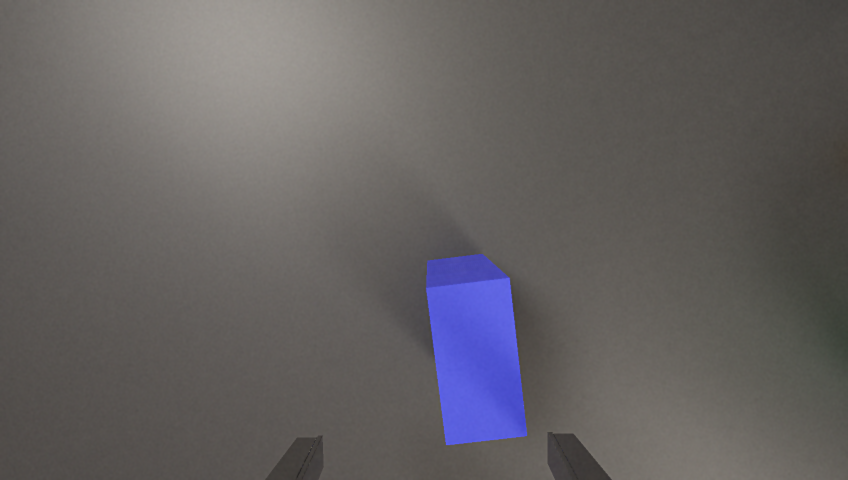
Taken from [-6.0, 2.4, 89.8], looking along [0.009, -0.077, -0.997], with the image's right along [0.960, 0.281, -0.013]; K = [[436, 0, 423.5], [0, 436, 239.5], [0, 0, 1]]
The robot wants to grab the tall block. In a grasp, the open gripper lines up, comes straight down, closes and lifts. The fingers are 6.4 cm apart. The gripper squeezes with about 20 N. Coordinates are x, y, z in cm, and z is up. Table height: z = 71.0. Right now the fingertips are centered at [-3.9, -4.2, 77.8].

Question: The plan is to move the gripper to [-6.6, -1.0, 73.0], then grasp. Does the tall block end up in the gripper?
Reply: No

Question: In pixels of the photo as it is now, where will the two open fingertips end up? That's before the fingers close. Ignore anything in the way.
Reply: [307, 288] and [470, 285]

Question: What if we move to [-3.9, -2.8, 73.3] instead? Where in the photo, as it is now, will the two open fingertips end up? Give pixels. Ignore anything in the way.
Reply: [360, 354] and [526, 351]

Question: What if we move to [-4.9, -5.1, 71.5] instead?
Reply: [330, 382] and [477, 380]

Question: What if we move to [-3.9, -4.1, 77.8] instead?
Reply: [323, 449] and [547, 446]
